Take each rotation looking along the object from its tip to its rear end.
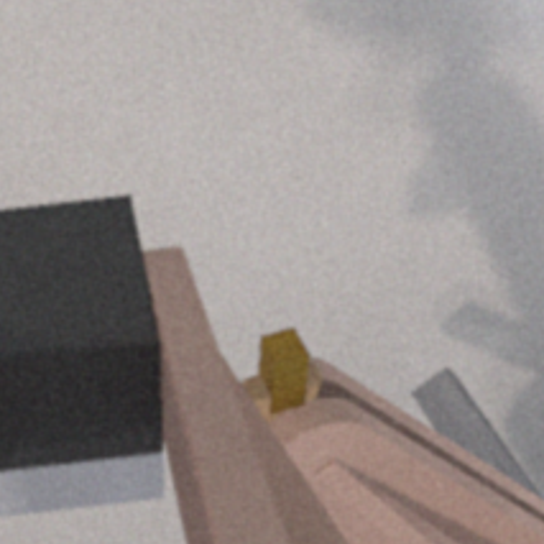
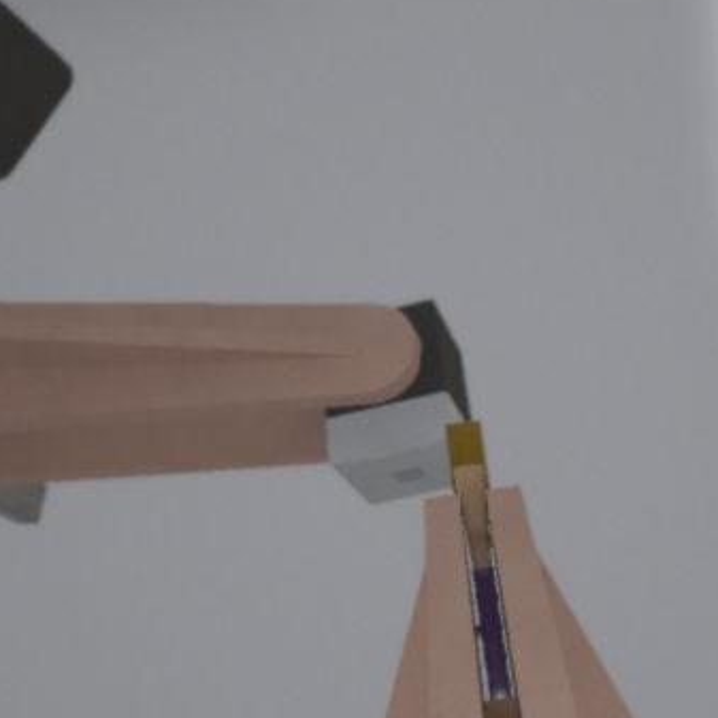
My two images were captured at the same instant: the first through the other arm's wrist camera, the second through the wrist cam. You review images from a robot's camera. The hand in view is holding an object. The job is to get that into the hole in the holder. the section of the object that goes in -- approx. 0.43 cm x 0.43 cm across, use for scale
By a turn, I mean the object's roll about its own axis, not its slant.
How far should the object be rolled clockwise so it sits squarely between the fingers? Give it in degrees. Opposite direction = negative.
0
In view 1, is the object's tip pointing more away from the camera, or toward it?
Toward
